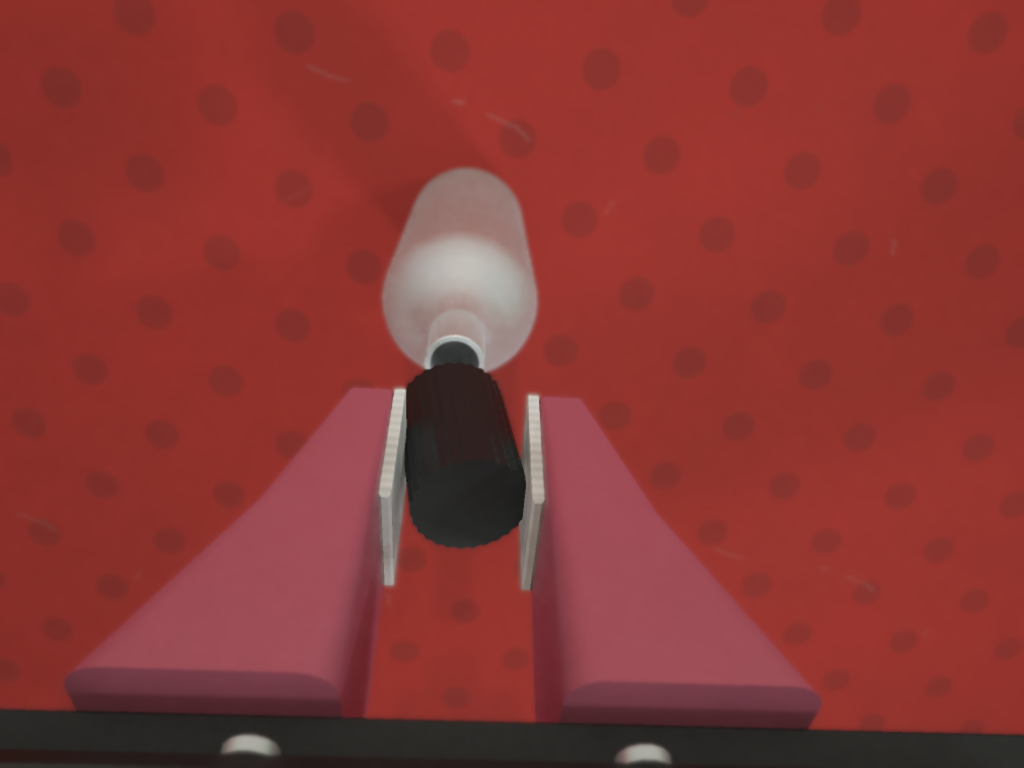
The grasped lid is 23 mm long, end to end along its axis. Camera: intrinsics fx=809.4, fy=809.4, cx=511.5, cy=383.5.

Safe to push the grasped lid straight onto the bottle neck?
No. Swing the grasped lid's rear end 9.5 degrees left and 11.1 degrees to the near side, pivoting on its leading end. Shift the grasped lid 1 mm to the near side. Then guide it straight on.

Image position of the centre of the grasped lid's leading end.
[451, 405]

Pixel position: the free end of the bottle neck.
[454, 363]

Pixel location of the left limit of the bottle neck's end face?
[424, 361]

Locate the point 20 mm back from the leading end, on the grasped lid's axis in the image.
[467, 491]

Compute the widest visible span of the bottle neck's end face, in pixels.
60 px

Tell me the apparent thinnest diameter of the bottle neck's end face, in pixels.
55 px

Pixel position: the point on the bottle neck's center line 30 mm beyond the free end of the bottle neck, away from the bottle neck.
[447, 443]

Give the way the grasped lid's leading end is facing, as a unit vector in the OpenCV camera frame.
[-0.17, -0.57, 0.80]

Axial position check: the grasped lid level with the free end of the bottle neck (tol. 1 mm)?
No

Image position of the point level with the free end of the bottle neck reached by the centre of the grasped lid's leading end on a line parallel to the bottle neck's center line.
[454, 367]

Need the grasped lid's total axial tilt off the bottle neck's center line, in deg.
14.6 degrees

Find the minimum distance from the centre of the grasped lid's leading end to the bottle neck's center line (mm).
1 mm
